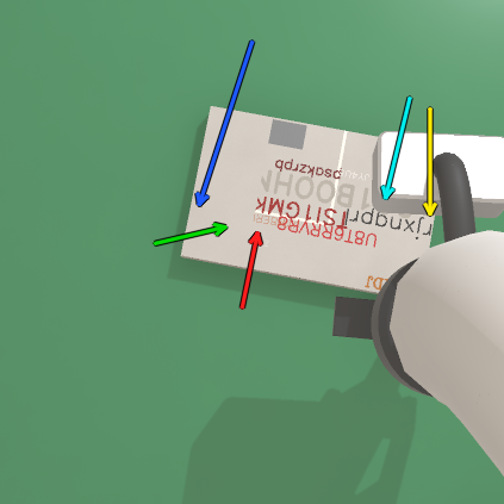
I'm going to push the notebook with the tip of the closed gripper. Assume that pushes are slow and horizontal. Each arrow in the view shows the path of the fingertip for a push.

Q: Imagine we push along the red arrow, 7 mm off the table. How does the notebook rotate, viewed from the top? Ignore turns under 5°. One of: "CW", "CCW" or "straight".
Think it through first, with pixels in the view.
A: The push goes from (242, 307) to (257, 233).
In the view, it goes mostly up.
The center of mass is at (313, 203).
The push's line passes left of the center of mass.
Pushing up, left of the center of mass, turns it clockwise.
Answer: CW
